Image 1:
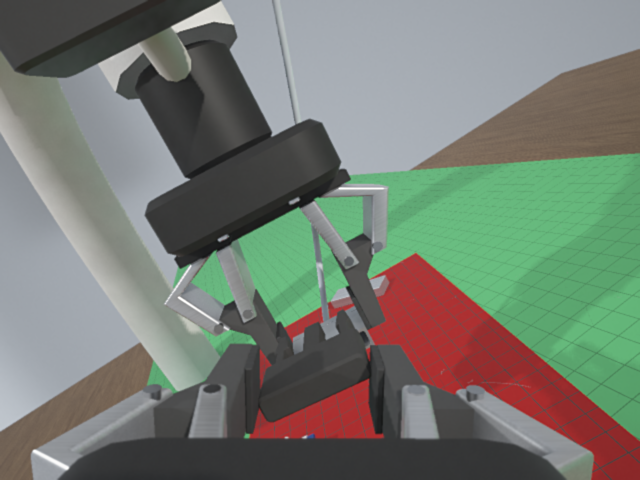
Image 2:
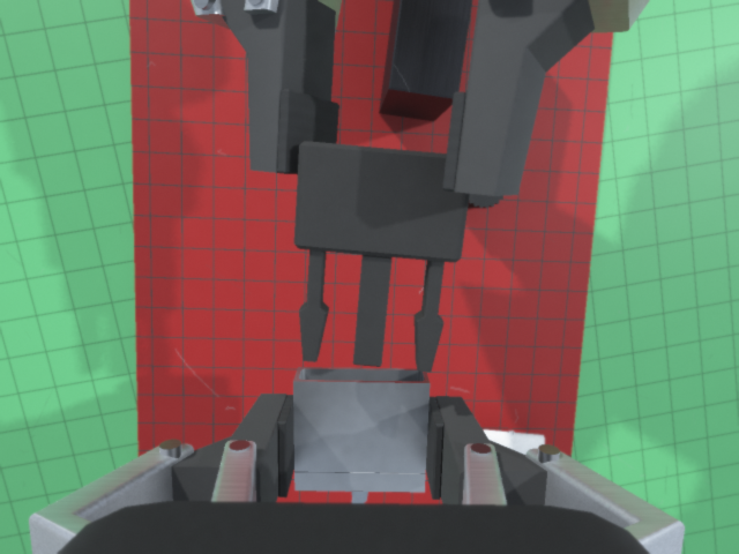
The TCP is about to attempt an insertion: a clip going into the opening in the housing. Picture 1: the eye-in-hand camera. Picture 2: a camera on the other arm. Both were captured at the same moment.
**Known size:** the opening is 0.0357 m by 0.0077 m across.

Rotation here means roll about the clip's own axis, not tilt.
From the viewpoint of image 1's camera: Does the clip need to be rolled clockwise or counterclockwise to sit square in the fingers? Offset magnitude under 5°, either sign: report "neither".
Clockwise
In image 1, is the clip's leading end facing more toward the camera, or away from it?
Away
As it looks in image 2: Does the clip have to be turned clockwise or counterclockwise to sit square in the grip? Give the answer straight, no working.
Clockwise
